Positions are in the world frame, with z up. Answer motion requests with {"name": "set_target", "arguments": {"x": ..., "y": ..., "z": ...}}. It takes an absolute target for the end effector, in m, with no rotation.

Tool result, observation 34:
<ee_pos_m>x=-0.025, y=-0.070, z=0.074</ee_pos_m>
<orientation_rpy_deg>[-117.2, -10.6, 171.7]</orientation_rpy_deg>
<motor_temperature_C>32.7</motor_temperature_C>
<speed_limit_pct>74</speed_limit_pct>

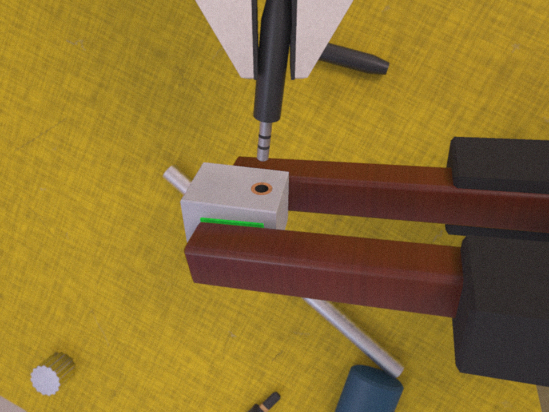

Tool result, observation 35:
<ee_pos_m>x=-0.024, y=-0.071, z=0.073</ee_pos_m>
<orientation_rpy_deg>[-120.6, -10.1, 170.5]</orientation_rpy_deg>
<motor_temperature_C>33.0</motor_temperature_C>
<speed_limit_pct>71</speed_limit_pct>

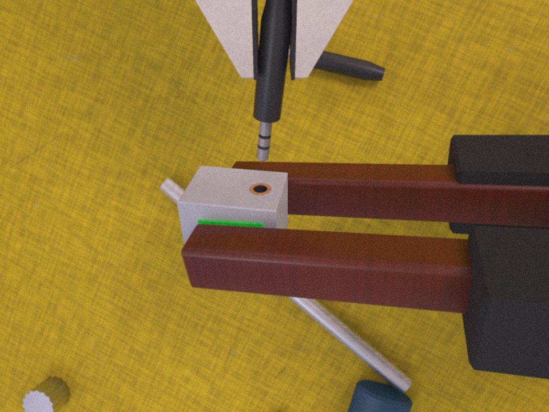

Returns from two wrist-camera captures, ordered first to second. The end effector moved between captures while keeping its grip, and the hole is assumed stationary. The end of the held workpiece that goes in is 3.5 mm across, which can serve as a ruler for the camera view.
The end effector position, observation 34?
x=-0.025, y=-0.070, z=0.074
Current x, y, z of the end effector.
x=-0.024, y=-0.071, z=0.073
